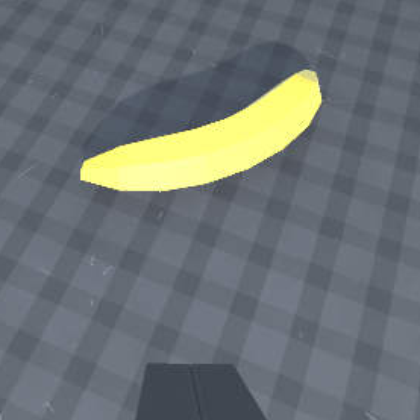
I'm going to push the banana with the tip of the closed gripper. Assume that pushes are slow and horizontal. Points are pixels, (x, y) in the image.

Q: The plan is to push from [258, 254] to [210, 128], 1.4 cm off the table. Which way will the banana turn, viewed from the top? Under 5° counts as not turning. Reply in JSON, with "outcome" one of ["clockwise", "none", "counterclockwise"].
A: {"outcome": "clockwise"}
